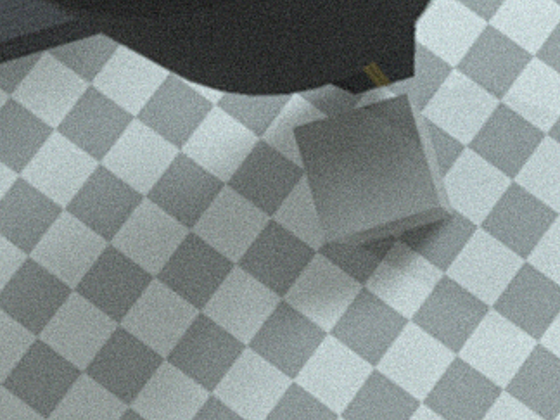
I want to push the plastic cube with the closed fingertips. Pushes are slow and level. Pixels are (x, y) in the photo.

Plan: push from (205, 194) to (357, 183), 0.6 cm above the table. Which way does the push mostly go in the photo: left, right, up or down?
right

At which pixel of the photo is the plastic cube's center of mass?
(379, 175)

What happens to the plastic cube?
It slides along with almost no turn.
